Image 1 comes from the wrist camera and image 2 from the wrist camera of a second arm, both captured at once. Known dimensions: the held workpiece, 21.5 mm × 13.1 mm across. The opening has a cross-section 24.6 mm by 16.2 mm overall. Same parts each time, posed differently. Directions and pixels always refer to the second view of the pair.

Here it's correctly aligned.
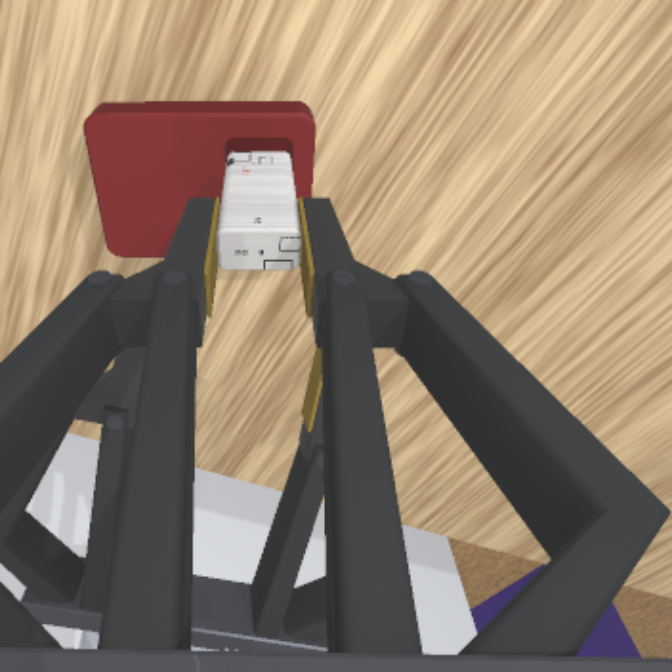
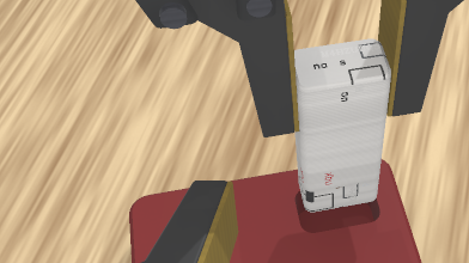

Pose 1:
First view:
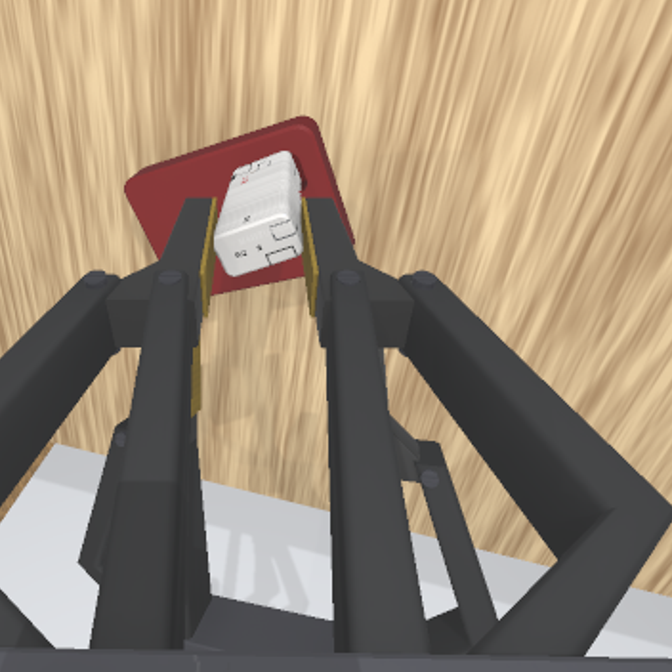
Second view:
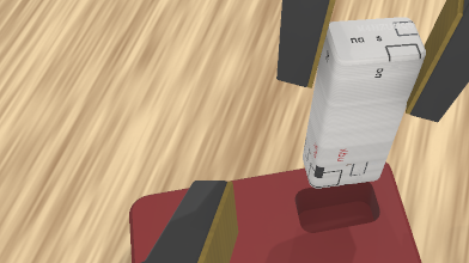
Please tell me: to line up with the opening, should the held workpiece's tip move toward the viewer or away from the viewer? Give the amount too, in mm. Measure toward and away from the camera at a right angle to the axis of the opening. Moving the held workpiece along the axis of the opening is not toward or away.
5.7 mm toward
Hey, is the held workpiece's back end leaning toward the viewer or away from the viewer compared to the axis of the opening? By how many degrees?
1 deg toward
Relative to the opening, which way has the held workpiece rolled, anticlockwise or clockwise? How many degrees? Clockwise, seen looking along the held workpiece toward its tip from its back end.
2 deg anticlockwise

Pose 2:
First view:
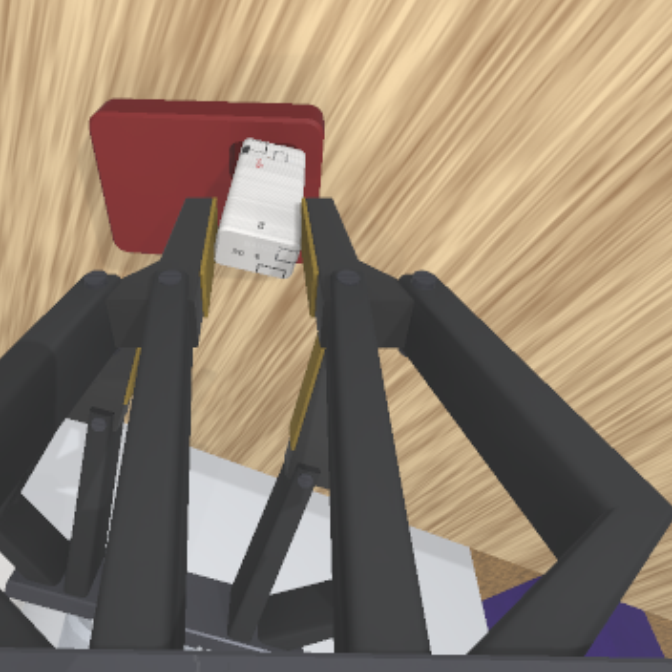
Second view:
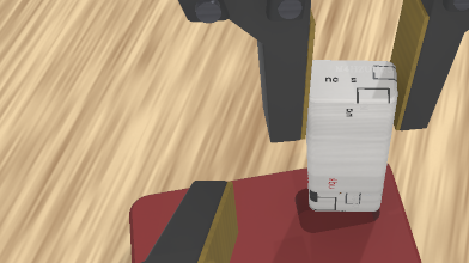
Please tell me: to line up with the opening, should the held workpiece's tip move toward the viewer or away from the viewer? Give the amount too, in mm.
3.1 mm toward
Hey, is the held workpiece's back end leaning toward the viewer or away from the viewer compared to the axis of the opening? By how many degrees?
2 deg toward
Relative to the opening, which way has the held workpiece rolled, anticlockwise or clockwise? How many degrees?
12 deg clockwise
